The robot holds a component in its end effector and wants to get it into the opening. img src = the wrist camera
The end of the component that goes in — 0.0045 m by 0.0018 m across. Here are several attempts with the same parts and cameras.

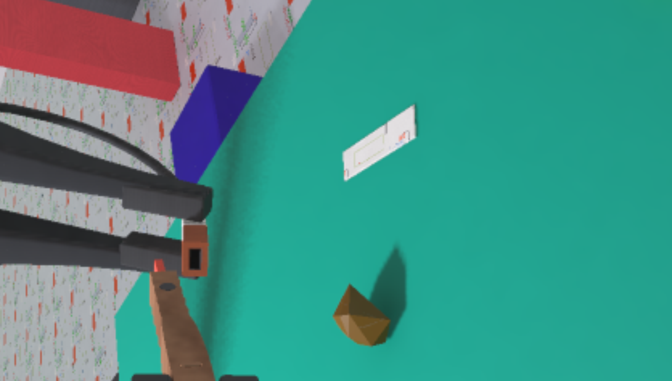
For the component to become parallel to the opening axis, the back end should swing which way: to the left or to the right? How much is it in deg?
8° left
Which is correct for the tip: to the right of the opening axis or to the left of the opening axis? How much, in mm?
8.7 mm left
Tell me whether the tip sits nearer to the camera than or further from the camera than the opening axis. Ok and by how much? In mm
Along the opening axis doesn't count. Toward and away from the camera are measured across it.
1.3 mm nearer
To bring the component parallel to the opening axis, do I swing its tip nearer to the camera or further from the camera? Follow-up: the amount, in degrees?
2° further
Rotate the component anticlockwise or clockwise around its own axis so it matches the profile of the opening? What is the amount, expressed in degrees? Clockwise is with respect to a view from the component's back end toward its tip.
0°

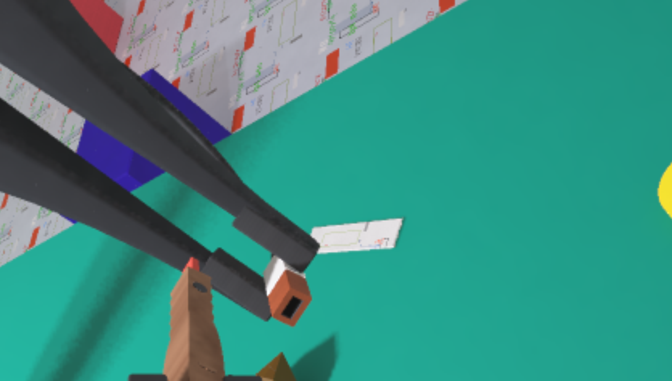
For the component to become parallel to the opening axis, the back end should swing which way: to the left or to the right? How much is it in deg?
1° right
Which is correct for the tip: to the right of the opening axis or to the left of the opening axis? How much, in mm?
21.8 mm left
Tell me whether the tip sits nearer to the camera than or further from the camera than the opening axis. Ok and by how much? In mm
15.2 mm nearer
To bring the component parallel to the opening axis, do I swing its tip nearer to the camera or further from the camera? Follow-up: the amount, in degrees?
2° further
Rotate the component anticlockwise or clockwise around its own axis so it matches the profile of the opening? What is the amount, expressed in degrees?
1° anticlockwise

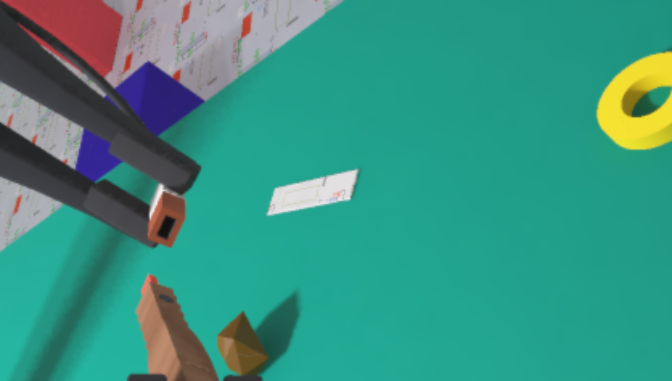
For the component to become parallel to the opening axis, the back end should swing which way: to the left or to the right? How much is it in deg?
9° left
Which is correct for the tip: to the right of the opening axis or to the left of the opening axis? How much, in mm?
3.6 mm left
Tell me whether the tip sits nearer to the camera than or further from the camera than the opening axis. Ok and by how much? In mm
10.9 mm further
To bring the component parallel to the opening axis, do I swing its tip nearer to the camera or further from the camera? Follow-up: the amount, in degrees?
3° nearer
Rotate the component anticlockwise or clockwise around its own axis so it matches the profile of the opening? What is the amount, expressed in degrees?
0°

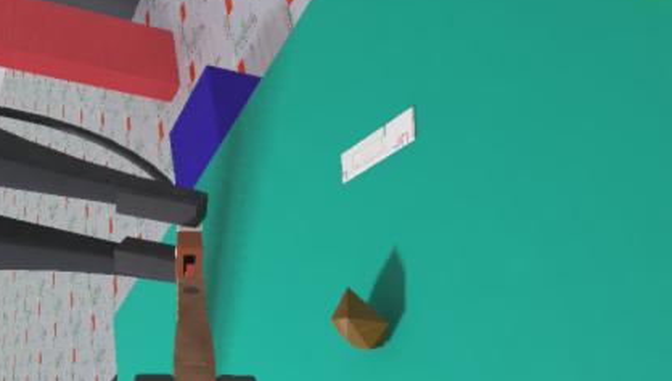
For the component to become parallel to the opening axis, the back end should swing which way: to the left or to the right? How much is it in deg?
0°
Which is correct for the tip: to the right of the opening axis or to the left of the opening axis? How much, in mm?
0.0 mm
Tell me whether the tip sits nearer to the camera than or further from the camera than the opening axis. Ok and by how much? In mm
0.0 mm
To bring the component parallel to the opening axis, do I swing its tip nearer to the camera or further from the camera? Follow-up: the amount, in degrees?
0°
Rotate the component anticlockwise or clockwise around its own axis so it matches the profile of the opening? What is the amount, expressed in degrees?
0°

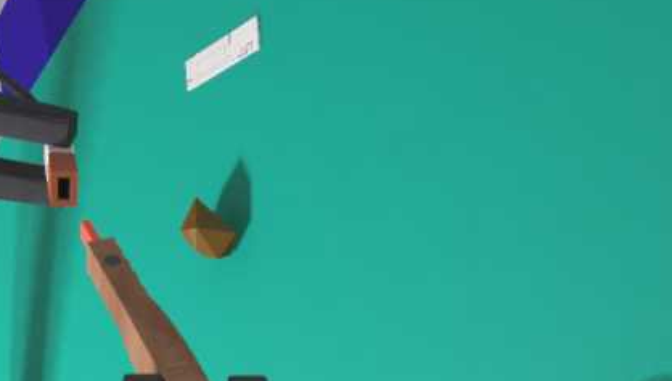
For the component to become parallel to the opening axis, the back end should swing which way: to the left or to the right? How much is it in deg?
12° left
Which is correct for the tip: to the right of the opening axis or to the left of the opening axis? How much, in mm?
2.8 mm right
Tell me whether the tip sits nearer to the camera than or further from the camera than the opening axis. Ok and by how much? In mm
3.4 mm further
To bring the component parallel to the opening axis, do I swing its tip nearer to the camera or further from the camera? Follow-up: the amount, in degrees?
10° further
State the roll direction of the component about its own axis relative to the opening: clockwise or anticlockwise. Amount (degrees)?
4° anticlockwise

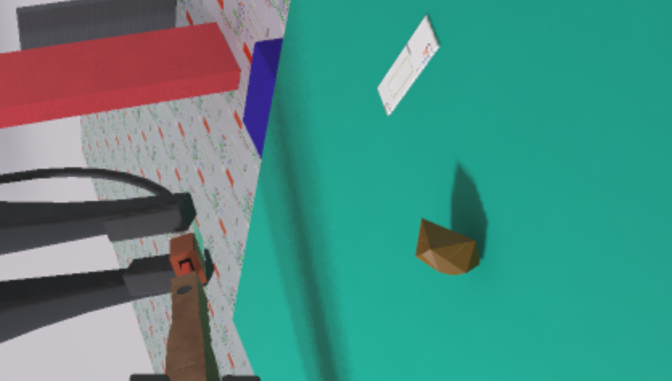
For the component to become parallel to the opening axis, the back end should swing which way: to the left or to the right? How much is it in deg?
0°
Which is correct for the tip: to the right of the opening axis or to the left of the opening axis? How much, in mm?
0.0 mm
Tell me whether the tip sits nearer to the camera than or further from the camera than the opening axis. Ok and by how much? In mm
0.1 mm further
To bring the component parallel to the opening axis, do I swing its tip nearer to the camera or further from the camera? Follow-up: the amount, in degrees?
1° further
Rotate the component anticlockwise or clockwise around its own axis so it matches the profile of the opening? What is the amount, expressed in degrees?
0°

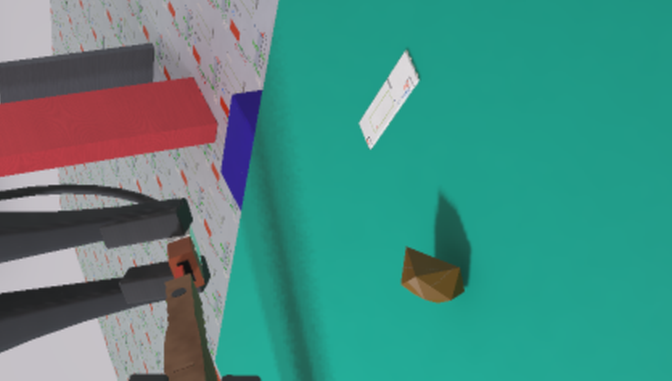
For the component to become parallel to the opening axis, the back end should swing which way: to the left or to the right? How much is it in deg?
0°
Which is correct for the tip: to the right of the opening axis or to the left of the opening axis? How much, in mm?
1.1 mm left
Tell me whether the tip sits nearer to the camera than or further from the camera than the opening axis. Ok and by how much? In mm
0.4 mm further
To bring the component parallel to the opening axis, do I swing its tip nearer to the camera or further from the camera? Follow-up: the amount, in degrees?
3° further
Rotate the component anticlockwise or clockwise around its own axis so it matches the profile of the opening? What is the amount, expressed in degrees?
1° clockwise

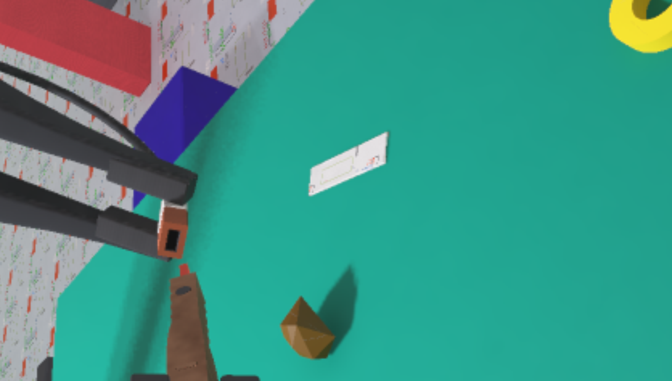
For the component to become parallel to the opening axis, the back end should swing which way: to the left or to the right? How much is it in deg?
1° left
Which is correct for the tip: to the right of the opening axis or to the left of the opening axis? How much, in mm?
3.1 mm right
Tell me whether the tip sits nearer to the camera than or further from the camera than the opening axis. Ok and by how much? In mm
3.2 mm further
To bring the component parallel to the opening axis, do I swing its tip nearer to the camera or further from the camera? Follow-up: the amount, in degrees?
0°
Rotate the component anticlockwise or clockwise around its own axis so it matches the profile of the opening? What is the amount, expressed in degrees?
28° clockwise
